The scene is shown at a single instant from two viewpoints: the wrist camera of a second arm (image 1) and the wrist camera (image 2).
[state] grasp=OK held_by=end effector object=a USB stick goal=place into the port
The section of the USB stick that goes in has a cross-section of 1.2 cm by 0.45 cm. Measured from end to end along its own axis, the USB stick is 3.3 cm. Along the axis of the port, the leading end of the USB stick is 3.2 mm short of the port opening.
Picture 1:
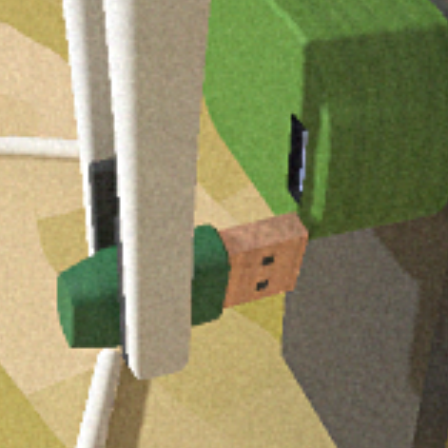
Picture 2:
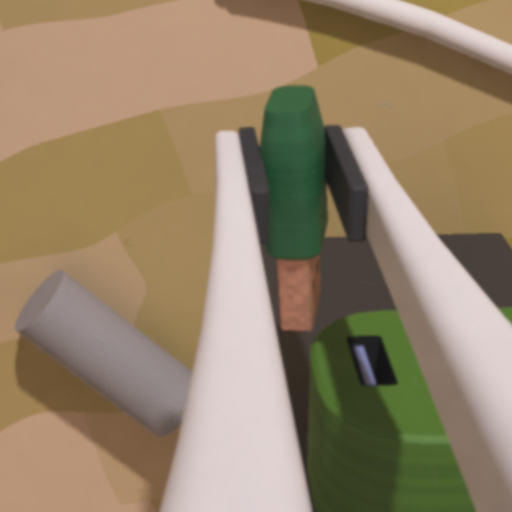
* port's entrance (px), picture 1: [296, 160]
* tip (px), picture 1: [295, 251]
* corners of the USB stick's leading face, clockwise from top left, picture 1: [295, 210], [310, 234], [294, 290], [281, 266]
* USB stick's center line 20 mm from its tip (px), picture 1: [160, 286]
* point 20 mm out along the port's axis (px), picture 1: [158, 186]
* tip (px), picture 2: [301, 309]
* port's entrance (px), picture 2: [371, 359]
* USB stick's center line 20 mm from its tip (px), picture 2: [294, 186]
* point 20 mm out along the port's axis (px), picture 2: [377, 232]
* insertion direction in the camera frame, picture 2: [0.03, 0.93, 0.36]
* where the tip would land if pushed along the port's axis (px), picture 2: [301, 328]
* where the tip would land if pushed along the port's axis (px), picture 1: [317, 246]
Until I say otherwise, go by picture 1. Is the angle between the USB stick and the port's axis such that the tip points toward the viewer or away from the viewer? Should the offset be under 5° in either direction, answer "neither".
neither
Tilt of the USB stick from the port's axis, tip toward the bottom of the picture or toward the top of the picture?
up
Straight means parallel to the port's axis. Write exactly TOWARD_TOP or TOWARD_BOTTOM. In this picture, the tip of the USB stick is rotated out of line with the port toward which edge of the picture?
TOWARD_TOP
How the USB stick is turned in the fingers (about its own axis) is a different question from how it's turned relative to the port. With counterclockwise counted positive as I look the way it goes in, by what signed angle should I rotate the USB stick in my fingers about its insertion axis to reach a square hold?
14°
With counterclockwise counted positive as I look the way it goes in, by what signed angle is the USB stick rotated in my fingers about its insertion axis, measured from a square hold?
-14°
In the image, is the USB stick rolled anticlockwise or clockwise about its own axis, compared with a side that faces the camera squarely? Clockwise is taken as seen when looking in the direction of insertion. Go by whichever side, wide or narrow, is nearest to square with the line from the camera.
anticlockwise
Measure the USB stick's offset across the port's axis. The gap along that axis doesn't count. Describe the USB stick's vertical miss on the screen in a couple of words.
Too far down
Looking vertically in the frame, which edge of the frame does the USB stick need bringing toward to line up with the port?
The top edge
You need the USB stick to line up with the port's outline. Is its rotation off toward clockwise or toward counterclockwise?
It's off toward clockwise.
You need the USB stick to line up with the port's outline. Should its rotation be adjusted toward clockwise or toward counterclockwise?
It should be adjusted toward counterclockwise.
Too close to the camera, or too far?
Too close.
